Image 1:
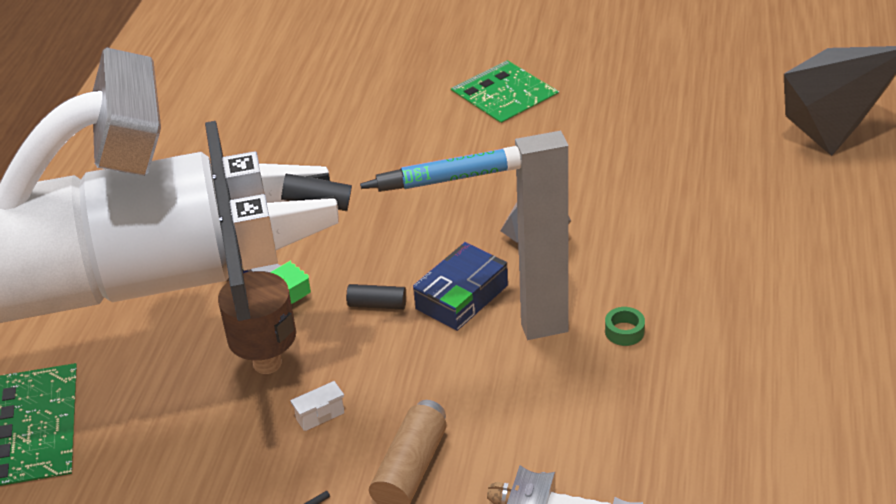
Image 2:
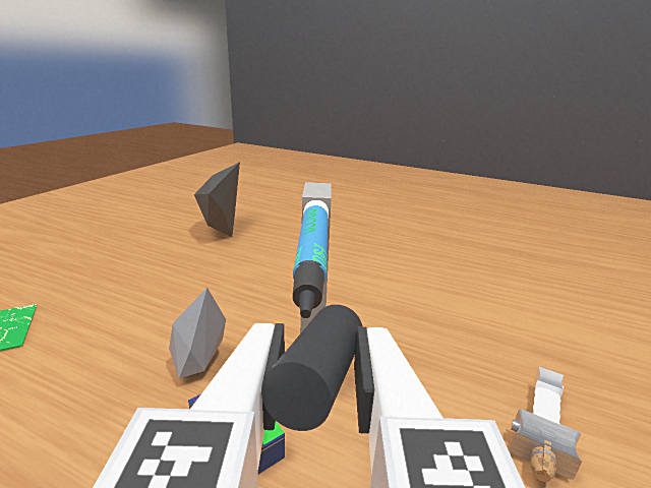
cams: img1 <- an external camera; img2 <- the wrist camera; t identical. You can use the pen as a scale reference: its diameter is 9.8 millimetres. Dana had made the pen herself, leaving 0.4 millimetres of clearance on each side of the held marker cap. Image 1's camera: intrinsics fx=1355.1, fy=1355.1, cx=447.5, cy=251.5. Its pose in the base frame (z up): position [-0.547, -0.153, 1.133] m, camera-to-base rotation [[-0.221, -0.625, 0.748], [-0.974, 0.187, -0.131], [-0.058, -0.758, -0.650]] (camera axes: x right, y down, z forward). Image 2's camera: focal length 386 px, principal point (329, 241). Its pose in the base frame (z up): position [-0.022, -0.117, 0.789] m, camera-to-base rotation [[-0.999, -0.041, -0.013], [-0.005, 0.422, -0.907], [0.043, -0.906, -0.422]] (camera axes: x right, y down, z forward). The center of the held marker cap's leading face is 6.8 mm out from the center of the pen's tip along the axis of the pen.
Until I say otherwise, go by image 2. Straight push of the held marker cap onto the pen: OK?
Not yet. Tilt the held marker cap's back end 15° to the right and 15° away from the viewer, pivoting on its leading end. Shift the held marker cap 8.9 mm to the left and 0.7 mm away from the viewer. Then push it straight on.
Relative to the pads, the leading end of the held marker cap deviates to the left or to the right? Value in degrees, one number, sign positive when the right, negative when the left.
15
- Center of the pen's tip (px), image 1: (360, 186)
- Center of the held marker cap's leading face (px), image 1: (349, 198)
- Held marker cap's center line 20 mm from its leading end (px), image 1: (309, 190)
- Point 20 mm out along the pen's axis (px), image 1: (320, 193)
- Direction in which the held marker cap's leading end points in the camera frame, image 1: [0.98, 0.18, 0.09]
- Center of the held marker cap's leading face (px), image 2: (338, 328)
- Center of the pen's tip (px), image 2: (305, 314)
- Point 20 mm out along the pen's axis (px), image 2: (300, 365)
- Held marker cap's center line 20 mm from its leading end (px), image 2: (316, 364)
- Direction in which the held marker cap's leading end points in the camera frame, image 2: [0.25, -0.16, 0.95]
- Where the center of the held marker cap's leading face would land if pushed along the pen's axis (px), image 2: (337, 313)
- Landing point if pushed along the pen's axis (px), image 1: (363, 195)
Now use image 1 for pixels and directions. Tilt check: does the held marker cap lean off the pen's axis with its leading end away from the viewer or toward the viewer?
Toward
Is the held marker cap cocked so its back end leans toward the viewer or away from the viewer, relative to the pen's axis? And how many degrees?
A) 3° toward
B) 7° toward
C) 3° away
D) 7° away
C
